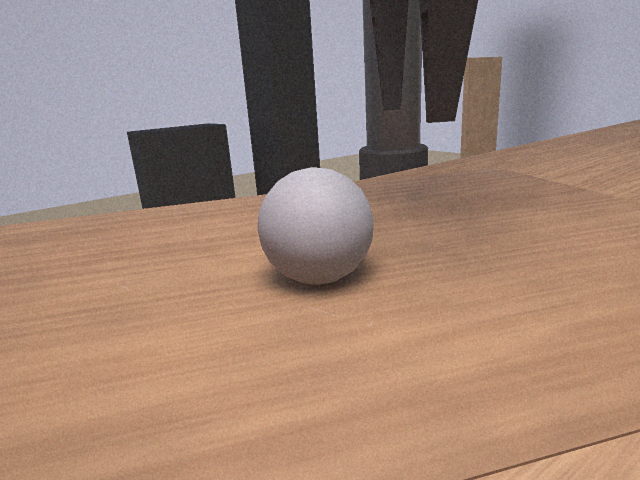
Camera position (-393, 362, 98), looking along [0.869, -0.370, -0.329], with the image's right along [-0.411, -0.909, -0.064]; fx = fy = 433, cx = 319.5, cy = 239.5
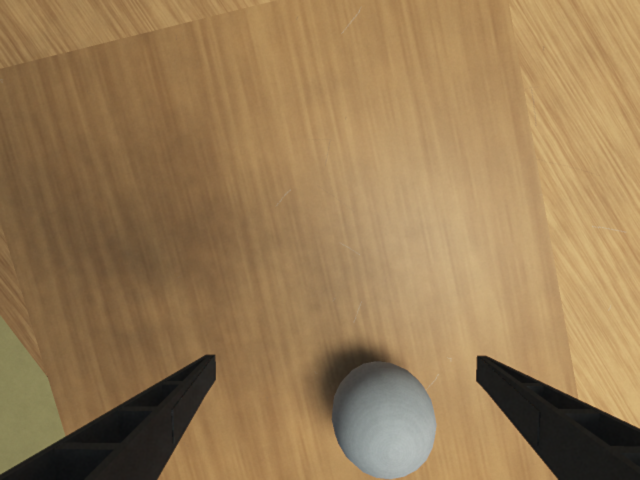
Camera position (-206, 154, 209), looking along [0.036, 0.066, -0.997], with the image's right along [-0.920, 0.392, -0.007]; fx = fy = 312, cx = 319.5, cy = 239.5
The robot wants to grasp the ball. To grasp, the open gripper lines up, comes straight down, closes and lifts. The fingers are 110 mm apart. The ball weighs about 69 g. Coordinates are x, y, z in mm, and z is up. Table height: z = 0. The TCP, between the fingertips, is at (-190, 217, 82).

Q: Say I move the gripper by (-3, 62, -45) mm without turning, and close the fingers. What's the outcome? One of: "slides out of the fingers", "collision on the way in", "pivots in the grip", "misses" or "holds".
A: holds

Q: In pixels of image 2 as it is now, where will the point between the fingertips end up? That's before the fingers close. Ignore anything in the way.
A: (385, 423)

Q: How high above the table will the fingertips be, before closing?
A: 37 mm
